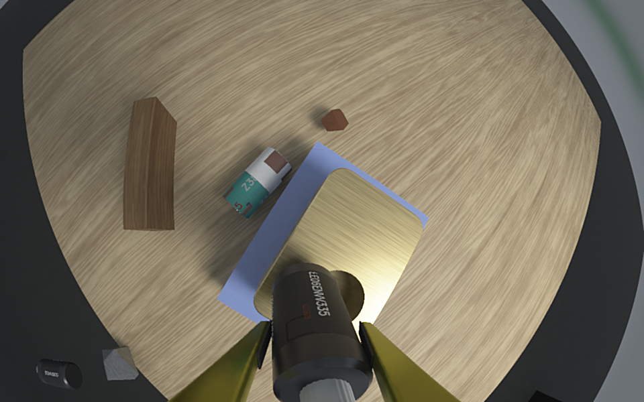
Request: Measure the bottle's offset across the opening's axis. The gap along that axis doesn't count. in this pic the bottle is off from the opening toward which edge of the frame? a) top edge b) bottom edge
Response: a
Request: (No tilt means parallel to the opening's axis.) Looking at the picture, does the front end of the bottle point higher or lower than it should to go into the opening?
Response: higher
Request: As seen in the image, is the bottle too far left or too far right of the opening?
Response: Too far left
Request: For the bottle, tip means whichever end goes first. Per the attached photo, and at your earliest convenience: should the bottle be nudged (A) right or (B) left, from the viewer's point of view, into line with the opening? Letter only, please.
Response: A
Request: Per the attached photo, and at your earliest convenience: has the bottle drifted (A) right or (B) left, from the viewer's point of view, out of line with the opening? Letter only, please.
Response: B
